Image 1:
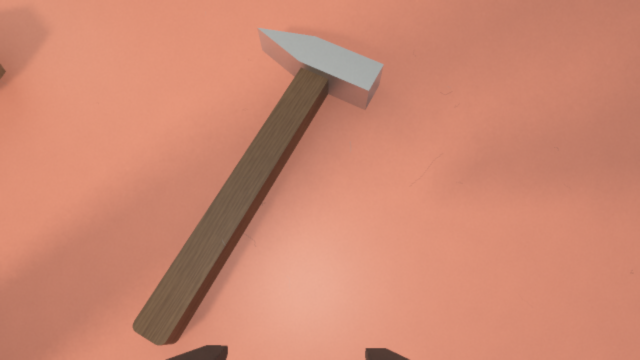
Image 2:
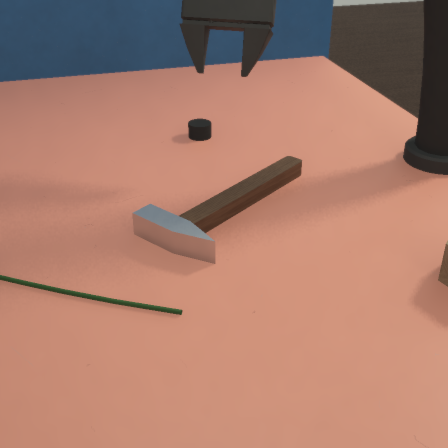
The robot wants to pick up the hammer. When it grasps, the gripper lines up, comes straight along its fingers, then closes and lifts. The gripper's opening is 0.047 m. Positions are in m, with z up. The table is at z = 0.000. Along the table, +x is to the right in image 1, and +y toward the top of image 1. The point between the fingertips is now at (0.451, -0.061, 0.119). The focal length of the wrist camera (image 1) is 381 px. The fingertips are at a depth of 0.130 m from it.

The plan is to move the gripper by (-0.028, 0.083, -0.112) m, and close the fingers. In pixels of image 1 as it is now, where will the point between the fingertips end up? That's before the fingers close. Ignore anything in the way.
(270, 211)

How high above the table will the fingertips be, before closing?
0.006 m

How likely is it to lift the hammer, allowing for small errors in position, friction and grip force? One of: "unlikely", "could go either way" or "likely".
unlikely
